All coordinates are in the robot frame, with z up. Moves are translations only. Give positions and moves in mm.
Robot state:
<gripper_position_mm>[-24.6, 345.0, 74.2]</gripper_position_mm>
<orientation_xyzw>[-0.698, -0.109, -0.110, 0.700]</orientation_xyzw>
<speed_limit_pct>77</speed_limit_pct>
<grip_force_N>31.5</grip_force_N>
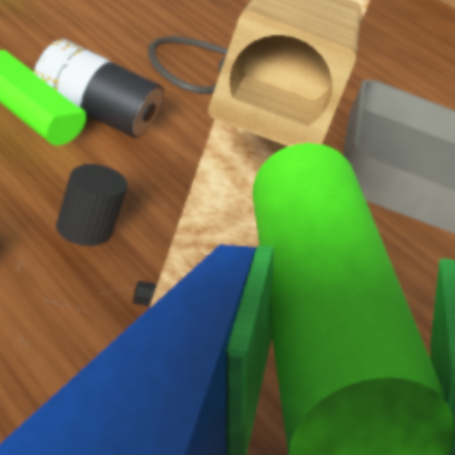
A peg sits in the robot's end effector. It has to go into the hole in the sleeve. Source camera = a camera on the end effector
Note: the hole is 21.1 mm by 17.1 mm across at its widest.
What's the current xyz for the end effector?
[-24.6, 345.0, 74.2]

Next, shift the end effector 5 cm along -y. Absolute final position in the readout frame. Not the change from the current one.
[-24.6, 295.0, 74.2]

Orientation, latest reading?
[-0.698, -0.109, -0.110, 0.700]
